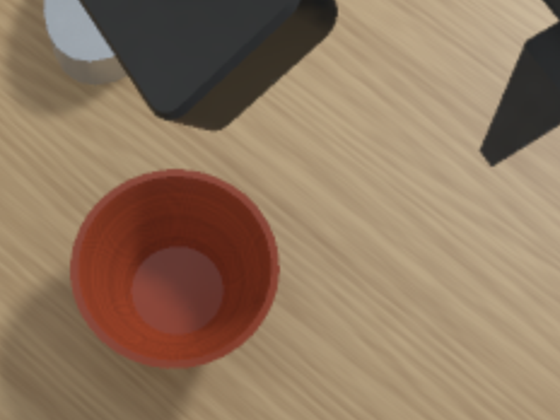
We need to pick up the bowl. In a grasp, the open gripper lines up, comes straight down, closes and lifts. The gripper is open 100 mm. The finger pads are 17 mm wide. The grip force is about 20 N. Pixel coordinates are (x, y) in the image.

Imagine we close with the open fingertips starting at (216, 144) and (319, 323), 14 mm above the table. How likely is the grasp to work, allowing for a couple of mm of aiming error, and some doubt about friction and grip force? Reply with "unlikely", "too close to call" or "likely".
unlikely
